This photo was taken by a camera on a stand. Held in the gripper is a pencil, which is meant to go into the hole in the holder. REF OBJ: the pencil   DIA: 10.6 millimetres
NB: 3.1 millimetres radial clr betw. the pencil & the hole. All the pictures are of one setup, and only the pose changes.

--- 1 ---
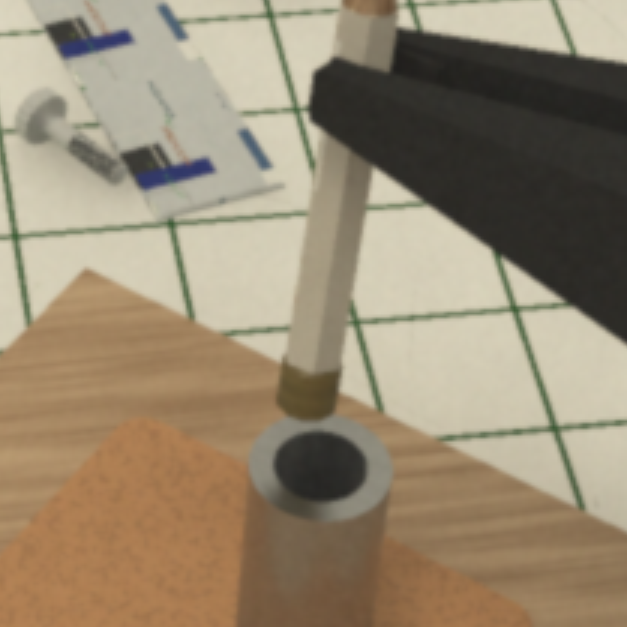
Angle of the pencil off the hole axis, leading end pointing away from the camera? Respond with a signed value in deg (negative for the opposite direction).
-16

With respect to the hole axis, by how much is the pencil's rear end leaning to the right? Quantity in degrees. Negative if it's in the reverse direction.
3

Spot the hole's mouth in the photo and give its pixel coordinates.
[320, 466]

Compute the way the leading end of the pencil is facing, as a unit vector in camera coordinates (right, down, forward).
[-0.10, 0.88, 0.47]

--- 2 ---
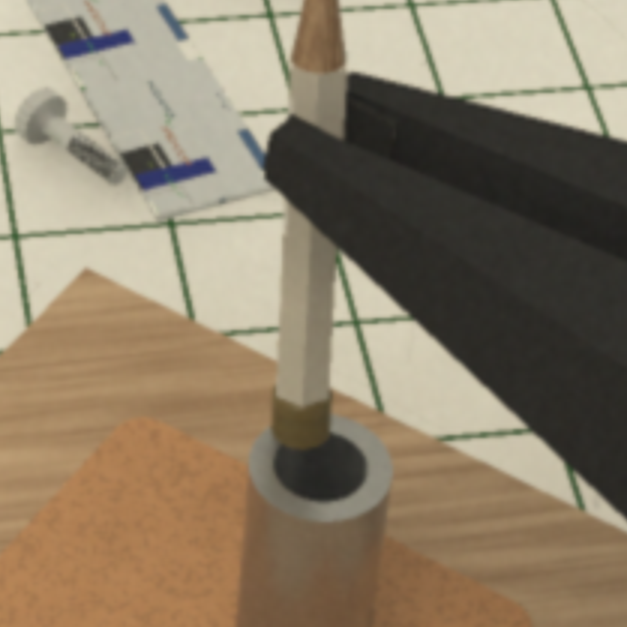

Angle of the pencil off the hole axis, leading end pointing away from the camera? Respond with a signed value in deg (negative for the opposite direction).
-10

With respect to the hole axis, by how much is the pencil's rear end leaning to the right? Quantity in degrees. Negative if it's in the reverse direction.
-2

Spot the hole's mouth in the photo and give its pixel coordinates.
[320, 466]

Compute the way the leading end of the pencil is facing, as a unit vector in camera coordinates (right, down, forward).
[0.00, 0.84, 0.55]

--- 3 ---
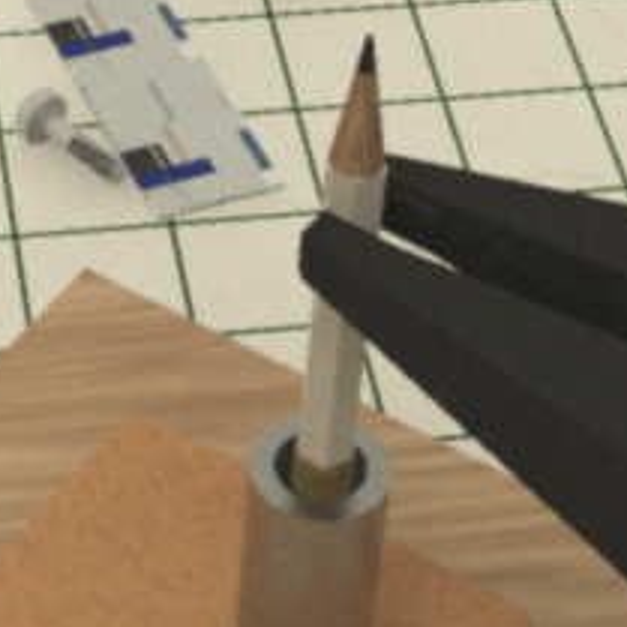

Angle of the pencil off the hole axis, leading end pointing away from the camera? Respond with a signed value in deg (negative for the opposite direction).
0

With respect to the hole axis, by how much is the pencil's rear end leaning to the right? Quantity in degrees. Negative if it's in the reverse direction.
0

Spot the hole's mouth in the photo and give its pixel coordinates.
[320, 466]

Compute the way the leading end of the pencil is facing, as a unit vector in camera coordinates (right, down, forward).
[-0.02, 0.73, 0.68]

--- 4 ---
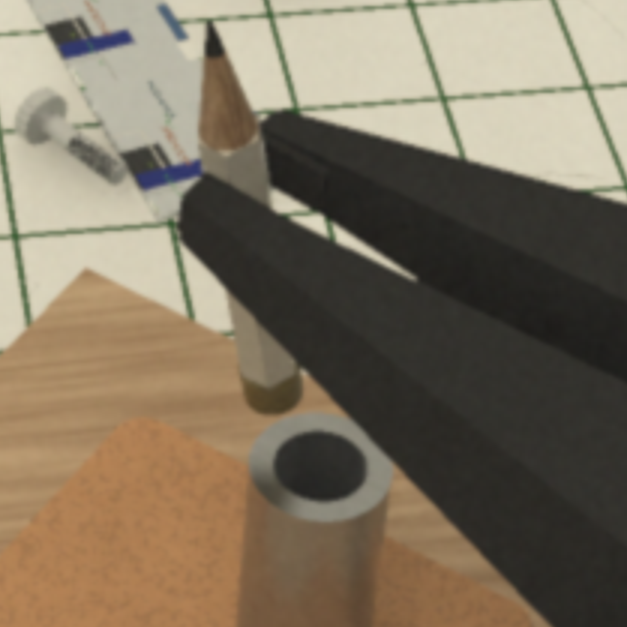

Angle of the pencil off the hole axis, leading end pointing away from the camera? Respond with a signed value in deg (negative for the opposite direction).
12

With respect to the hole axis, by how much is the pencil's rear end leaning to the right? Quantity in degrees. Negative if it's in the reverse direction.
-8

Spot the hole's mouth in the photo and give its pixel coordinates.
[320, 466]

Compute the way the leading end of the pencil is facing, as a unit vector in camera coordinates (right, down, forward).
[0.14, 0.58, 0.80]

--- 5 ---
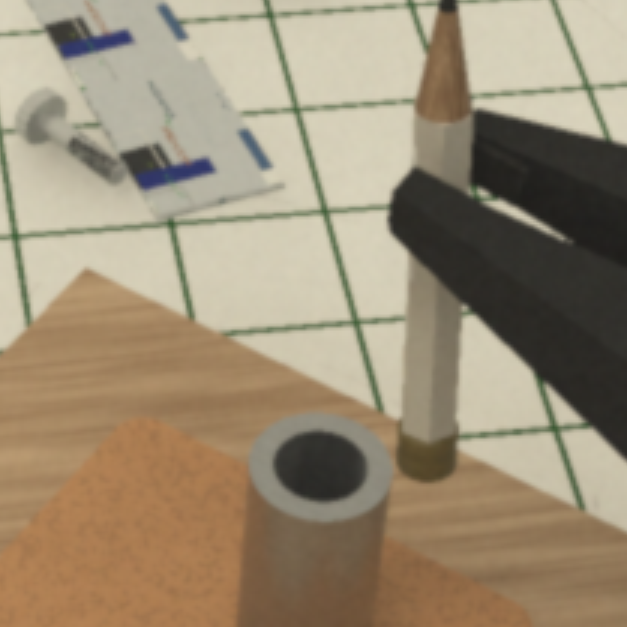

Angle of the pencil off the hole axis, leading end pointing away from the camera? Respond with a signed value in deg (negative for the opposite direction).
-6

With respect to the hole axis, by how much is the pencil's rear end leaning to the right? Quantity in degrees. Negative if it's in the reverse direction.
-4

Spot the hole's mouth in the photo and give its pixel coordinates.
[320, 466]

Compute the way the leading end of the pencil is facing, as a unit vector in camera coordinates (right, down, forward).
[0.04, 0.80, 0.60]

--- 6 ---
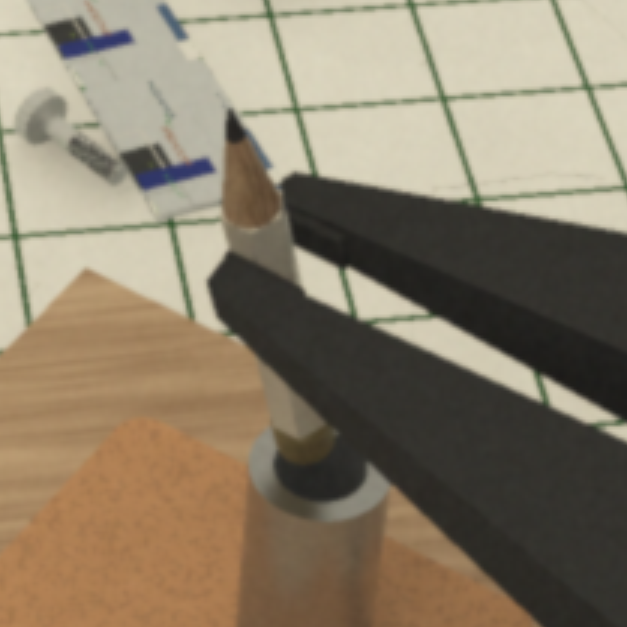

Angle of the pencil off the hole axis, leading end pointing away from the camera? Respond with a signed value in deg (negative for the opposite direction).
15

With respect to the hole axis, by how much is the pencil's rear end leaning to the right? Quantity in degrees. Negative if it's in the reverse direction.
-9

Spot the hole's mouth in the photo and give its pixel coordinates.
[320, 466]

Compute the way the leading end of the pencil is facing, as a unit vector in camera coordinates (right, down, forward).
[0.17, 0.54, 0.82]
